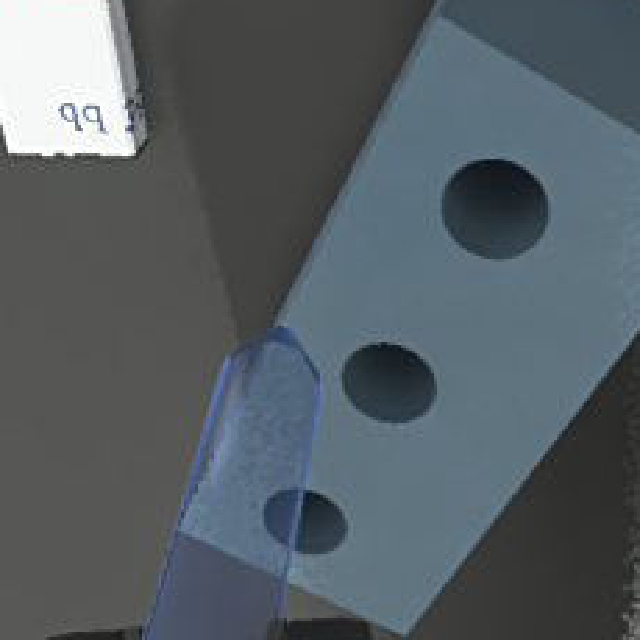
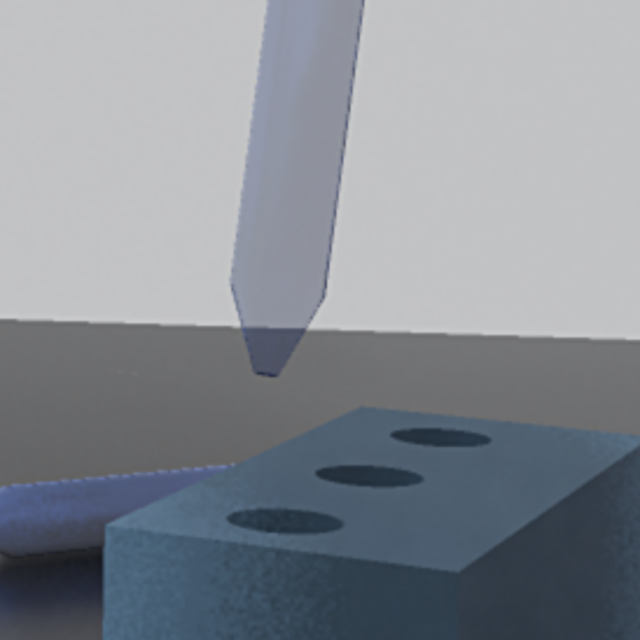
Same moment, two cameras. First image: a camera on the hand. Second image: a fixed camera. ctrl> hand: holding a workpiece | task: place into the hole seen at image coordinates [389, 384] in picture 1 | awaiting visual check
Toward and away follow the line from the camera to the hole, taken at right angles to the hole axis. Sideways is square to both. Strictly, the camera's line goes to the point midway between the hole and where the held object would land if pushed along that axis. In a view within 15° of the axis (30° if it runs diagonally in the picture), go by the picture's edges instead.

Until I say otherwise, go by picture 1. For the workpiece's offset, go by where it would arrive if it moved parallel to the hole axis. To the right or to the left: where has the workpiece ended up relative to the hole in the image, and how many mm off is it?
To the left, 12.6 mm

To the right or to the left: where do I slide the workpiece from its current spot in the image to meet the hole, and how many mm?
To the right, 12.6 mm

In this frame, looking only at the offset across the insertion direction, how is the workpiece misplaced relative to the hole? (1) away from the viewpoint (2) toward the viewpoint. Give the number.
2

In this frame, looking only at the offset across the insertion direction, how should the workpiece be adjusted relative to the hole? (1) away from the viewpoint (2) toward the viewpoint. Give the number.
1

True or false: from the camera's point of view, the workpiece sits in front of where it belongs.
True

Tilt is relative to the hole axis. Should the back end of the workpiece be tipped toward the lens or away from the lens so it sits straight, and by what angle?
Away from the lens, 4°

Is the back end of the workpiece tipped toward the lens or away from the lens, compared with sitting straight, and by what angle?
Toward the lens, 4°

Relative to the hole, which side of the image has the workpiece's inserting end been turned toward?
Left

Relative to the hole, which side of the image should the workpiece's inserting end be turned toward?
Right

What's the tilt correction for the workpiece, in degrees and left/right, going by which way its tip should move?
6° right
